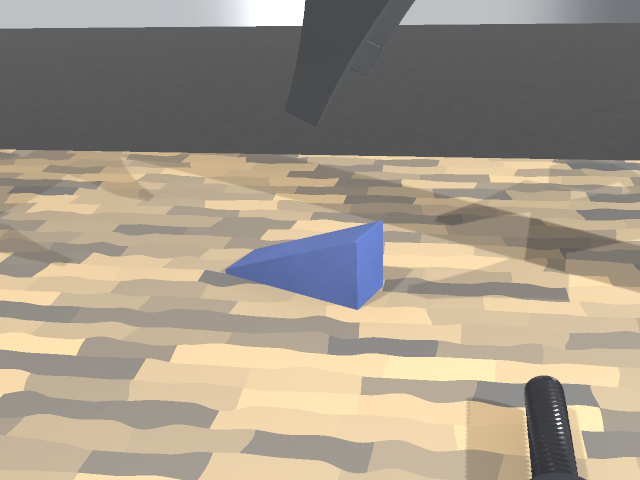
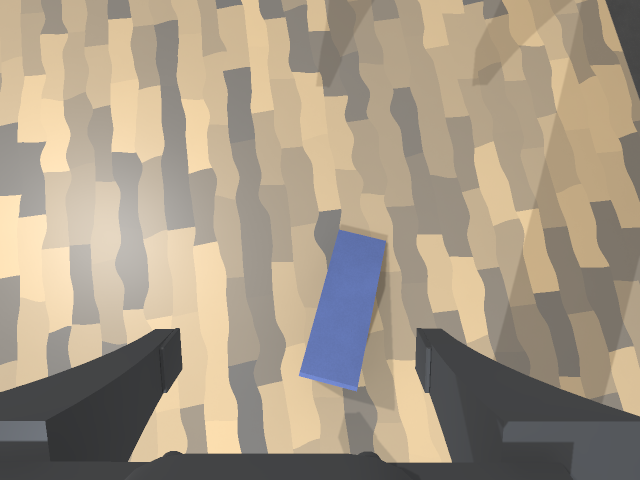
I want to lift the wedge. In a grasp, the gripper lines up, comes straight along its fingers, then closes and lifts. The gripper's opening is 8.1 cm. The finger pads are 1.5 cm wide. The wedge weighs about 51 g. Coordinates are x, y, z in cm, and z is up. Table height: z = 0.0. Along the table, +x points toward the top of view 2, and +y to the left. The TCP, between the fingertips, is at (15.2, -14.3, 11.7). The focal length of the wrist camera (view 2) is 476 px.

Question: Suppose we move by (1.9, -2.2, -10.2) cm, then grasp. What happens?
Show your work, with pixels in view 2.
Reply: Open fingertips: (276, 317) and (420, 317)
Their height above the table: 1.5 cm
Way in: clear.
The fingers overlap it by 2.4 cm from their tips.
Width at the pads: 3.3 cm
Once gripped, the pads press on it head-on.
Weight: about 51 g
Center of mass: (341, 324)
The pads can hold that.
Answer: It's held firmly, and lifts cleanly.
